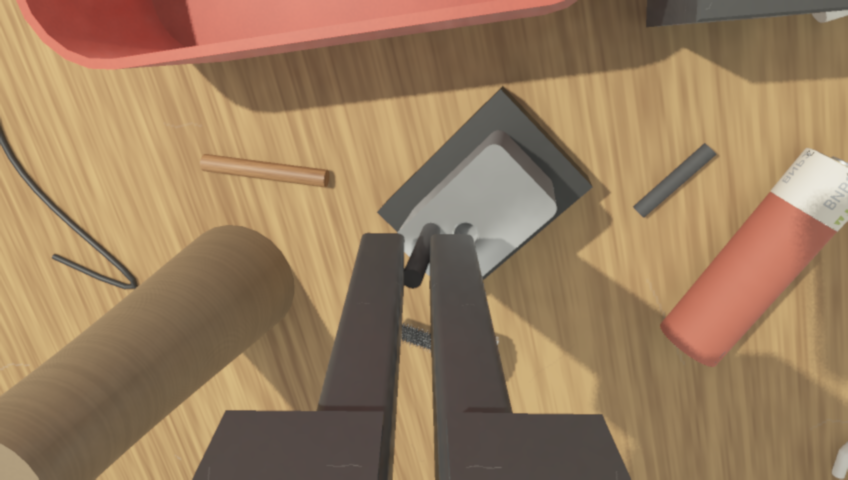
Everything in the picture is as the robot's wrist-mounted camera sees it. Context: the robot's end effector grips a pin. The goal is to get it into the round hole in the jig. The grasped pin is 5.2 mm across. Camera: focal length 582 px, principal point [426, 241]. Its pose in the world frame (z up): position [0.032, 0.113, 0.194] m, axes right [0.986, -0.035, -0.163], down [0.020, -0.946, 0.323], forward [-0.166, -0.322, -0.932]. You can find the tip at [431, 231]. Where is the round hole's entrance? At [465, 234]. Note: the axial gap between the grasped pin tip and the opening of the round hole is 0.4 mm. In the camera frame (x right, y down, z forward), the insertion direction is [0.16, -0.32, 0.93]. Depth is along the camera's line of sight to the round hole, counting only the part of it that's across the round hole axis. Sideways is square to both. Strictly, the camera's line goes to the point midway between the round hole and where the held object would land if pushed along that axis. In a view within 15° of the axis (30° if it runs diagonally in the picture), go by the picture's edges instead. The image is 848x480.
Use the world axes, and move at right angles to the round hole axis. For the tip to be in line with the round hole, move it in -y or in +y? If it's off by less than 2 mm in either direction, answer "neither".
neither

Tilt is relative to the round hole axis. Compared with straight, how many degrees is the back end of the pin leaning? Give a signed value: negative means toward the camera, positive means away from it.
+5°

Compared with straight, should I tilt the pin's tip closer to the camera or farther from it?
Farther from the camera.

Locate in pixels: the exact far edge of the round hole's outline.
[461, 244]

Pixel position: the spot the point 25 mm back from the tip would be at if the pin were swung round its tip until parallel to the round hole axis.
[414, 263]

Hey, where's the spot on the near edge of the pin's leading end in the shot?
[434, 223]

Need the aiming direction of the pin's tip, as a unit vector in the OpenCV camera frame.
[0.17, -0.41, 0.90]

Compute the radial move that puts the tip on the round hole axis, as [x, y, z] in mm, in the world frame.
[9.5, -0.9, 0.0]

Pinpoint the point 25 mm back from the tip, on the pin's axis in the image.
[414, 272]

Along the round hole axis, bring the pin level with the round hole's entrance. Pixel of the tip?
[431, 230]

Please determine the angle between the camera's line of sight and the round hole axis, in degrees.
19°

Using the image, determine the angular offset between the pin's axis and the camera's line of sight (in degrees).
25°

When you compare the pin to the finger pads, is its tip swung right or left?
right

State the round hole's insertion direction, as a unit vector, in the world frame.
[0.00, 0.00, -1.00]
